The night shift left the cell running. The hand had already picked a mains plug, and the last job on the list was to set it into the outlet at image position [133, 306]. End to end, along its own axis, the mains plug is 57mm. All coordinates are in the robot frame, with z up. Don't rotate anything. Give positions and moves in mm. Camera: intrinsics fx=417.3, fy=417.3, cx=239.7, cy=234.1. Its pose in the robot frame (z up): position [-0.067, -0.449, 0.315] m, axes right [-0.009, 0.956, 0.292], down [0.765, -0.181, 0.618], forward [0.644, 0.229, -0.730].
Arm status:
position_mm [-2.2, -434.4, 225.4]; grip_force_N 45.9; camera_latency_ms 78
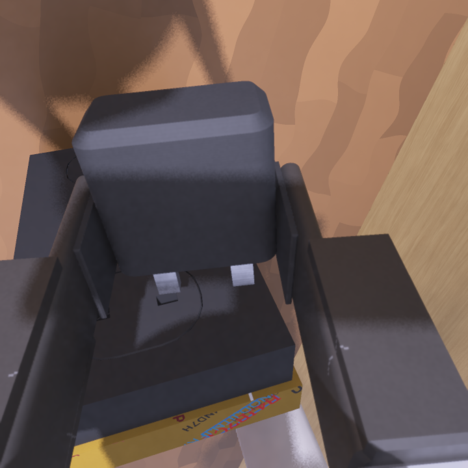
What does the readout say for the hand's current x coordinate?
-2.2

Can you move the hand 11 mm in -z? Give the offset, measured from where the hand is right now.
[0.0, 0.0, -11.0]
